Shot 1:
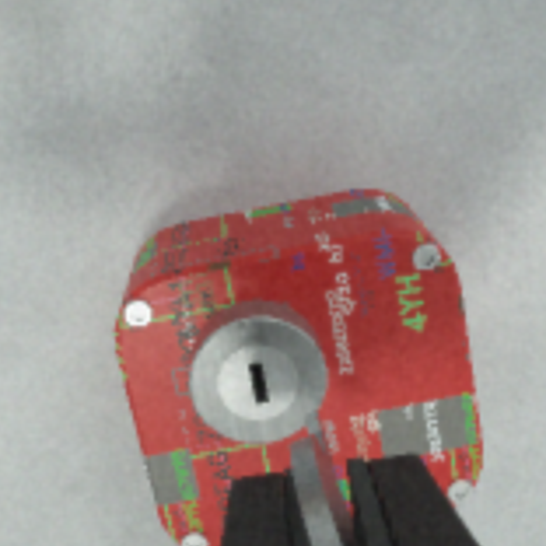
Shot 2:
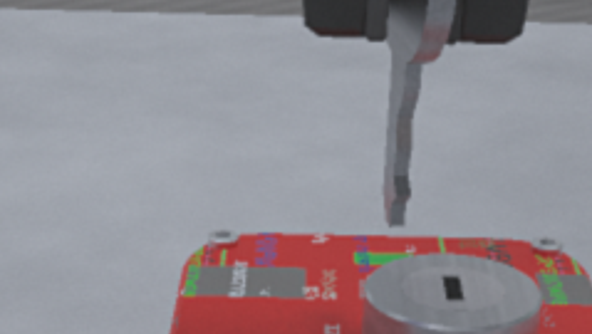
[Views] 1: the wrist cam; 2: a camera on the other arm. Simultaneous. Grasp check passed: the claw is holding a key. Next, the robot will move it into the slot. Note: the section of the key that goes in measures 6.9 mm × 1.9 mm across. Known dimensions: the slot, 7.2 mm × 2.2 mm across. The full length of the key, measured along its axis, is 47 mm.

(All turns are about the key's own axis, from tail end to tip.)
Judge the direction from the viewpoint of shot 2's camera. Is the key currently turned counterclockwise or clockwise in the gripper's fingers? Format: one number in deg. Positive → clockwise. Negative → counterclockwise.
-14
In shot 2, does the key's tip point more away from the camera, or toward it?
away
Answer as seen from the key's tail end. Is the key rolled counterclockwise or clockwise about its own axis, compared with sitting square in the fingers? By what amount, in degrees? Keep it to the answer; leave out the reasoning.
counterclockwise, 14°
